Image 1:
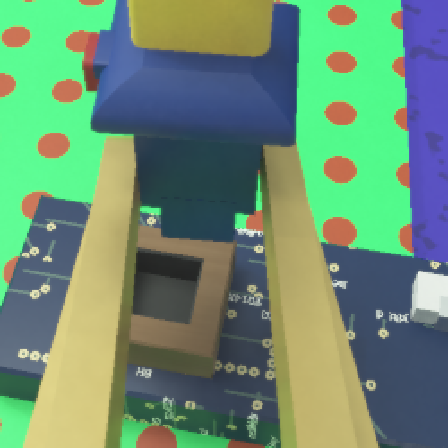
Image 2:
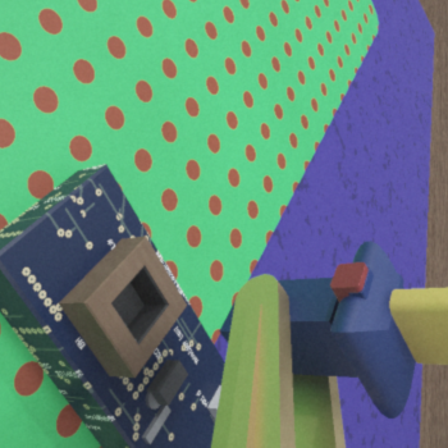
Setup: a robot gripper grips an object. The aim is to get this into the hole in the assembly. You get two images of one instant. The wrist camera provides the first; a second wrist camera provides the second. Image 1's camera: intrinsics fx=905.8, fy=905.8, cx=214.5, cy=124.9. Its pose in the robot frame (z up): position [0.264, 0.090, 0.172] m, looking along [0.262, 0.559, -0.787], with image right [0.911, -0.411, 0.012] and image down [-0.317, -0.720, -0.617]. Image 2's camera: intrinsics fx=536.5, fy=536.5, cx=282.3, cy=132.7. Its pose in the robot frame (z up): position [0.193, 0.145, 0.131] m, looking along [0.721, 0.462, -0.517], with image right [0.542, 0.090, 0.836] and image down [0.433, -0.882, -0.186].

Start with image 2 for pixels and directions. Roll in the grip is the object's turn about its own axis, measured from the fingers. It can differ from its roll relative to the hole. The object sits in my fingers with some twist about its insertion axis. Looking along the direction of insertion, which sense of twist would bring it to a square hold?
Counterclockwise
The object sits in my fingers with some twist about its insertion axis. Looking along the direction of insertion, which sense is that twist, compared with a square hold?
Clockwise
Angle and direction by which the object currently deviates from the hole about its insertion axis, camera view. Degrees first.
6° counterclockwise
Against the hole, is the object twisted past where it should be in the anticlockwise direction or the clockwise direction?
anticlockwise
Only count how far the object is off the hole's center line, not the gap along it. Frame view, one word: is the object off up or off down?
down
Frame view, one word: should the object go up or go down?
up
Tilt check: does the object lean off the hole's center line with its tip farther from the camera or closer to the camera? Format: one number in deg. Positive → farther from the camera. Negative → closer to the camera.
0
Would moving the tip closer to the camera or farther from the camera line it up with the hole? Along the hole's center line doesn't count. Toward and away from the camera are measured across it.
Closer
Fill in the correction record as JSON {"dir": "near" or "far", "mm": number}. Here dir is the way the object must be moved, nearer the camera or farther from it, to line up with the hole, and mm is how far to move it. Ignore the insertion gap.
{"dir": "near", "mm": 5}
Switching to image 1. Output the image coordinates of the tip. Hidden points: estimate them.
[201, 211]
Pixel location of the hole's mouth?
[160, 284]
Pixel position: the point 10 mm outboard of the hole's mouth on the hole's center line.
[158, 257]
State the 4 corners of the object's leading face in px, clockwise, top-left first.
[171, 181], [236, 186], [231, 242], [163, 237]
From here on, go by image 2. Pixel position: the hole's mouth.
[141, 304]
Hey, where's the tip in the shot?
[240, 326]
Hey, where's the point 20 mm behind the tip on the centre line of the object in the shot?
[315, 327]
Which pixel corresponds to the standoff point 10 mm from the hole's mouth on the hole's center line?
[170, 303]
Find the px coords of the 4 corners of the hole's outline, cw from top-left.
[144, 267], [167, 304], [138, 342], [113, 303]
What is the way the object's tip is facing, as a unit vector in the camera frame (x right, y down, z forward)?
[-0.84, 0.19, 0.52]
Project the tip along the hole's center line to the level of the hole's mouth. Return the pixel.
[155, 326]
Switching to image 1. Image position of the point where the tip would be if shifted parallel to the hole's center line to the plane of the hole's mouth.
[201, 292]
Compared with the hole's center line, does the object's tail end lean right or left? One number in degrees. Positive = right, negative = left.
0
